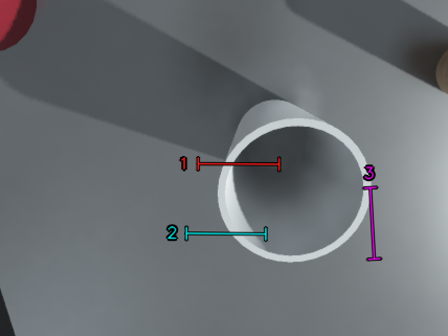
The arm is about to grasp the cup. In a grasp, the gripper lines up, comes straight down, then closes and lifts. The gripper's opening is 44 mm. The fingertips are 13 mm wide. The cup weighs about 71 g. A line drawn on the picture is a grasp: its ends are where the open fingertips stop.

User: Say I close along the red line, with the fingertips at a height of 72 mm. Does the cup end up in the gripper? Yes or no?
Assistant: Yes
